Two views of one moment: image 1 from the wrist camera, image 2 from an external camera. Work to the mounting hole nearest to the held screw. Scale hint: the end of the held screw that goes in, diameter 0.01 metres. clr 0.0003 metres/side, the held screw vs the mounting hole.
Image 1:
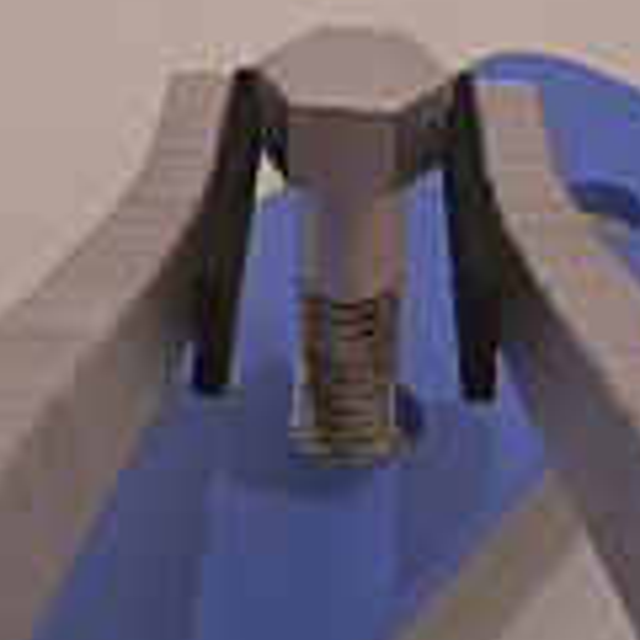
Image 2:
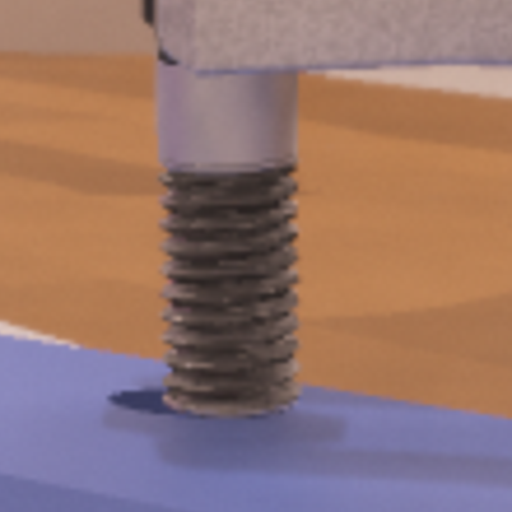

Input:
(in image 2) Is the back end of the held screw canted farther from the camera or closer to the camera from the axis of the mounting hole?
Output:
Closer
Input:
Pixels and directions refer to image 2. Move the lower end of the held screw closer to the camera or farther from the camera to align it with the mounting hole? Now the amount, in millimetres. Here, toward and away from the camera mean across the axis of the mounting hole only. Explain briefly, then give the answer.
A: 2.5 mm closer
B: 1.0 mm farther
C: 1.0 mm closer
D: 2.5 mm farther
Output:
Image 2: bottom at (231, 402), mounting hole at (181, 402)
Image 1: bottom at (343, 432), mounting hole at (371, 415)
Let g be the gap along the axis, d the offset away from image 2's camera, and s the offset to the right in image 2
s ≈ 3.6 mm
In image 2 it looks 0.3 mm out along the axis: 0.98 g + 0.17 d = 0.3
In image 1 it looks -2.5 mm across the axis (right is positive): 1.0 d = -2.5
Solving: g = 0.7 mm, d = -2.5 mm
Final answer: D
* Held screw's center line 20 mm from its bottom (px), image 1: (348, 246)
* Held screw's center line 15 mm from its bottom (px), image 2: (228, 193)
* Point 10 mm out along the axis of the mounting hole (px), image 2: (190, 264)
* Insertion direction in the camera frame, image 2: [-0.05, 0.97, 0.25]
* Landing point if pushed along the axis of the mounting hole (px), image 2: (230, 412)
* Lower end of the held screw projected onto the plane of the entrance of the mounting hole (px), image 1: (342, 438)
